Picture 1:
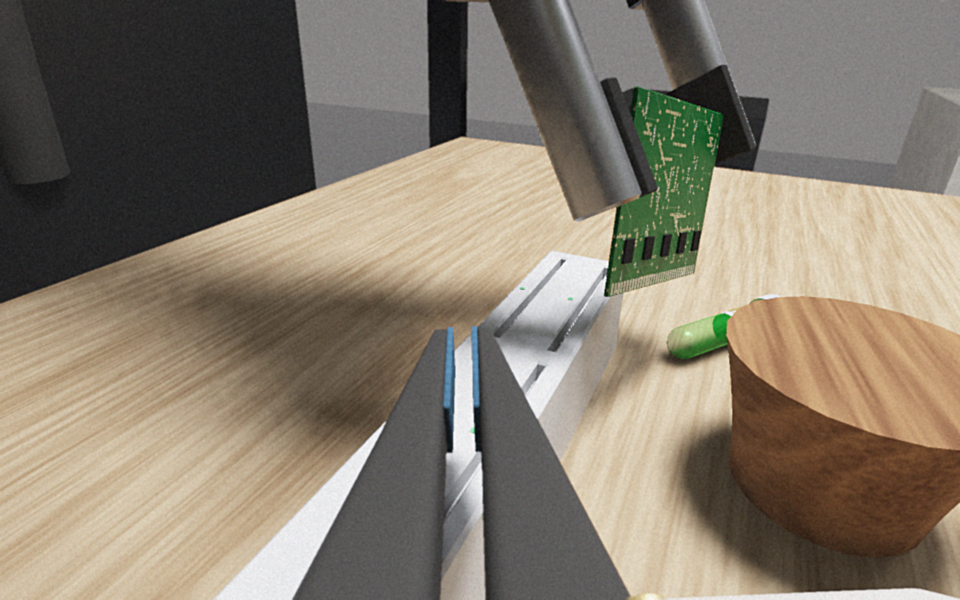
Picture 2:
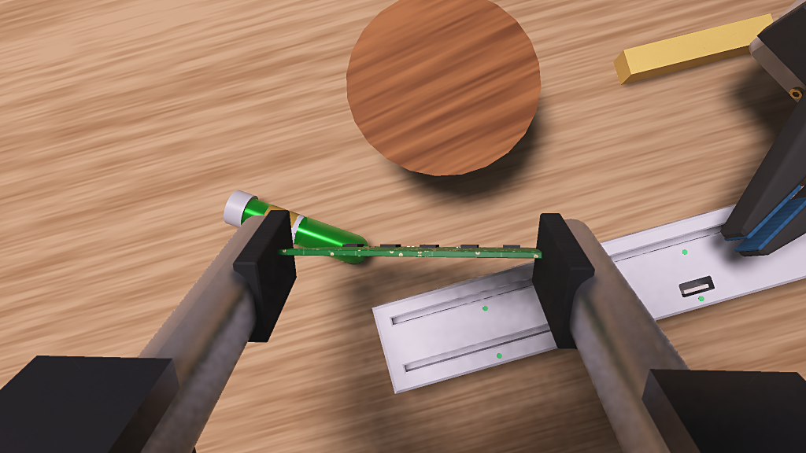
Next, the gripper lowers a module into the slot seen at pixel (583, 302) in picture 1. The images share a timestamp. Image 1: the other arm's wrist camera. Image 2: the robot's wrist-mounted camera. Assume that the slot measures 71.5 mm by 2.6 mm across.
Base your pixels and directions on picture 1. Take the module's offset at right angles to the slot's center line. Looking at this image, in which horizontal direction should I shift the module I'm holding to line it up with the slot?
To the left.

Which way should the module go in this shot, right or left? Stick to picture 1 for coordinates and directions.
It should go left.

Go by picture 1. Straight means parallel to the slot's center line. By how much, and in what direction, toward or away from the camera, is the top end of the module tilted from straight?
13° away from the camera

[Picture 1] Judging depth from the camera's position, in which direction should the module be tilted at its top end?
Toward the camera's position

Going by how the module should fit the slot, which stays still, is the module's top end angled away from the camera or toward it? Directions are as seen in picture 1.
The top end is angled 13 degrees away from the camera.

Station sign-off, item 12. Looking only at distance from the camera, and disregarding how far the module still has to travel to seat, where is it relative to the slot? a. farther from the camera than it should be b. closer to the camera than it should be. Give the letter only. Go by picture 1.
a
